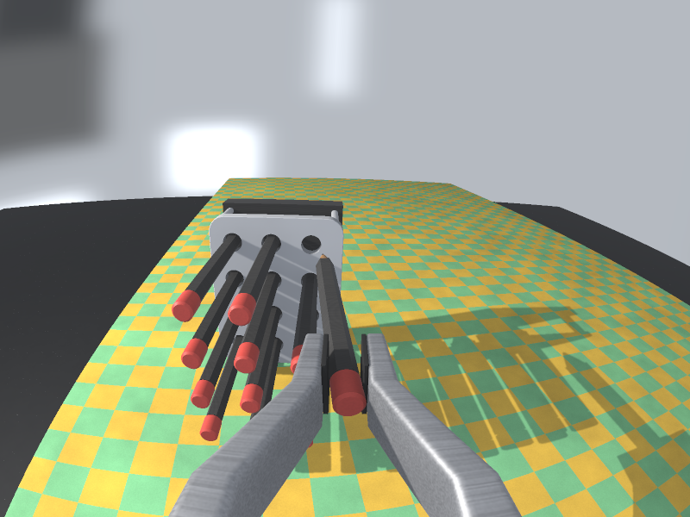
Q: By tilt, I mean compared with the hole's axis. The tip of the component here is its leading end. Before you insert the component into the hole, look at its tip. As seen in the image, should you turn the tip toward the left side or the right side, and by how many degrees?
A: The right side, 4.2 degrees
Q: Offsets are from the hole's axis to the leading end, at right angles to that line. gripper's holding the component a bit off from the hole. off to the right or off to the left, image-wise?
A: to the right
